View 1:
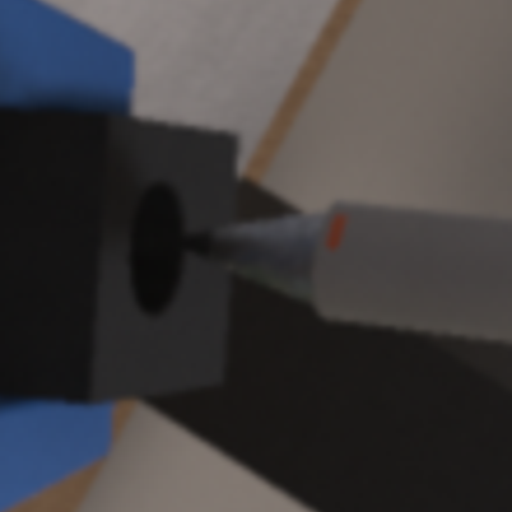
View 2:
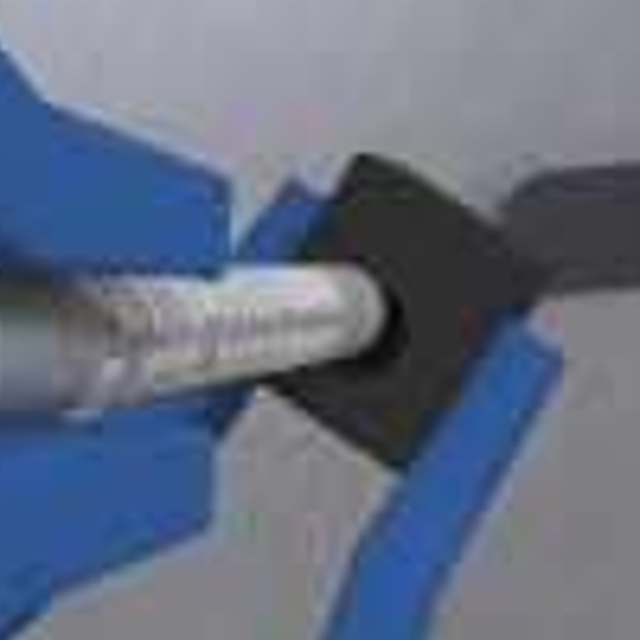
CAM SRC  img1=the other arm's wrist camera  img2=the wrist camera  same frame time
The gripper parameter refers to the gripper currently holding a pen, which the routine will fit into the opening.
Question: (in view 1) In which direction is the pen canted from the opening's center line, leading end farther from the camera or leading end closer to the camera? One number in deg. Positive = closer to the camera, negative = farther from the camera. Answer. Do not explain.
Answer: 0
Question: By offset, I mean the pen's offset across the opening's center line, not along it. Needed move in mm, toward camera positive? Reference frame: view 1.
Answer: 1.8 mm
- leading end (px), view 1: (178, 241)
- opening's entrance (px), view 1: (158, 248)
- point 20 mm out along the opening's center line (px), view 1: (434, 269)
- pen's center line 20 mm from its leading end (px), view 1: (451, 273)
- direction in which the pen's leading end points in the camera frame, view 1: [-0.92, -0.11, 0.38]
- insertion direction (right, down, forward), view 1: [-0.92, -0.07, 0.38]
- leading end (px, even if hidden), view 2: (360, 308)
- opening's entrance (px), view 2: (356, 328)
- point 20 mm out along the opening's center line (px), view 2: (310, 329)
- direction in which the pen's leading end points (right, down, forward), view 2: [0.19, -0.03, 0.98]
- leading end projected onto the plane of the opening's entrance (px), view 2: (361, 308)
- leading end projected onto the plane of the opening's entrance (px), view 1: (169, 240)
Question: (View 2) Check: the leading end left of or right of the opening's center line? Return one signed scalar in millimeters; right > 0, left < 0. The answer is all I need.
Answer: 0.5
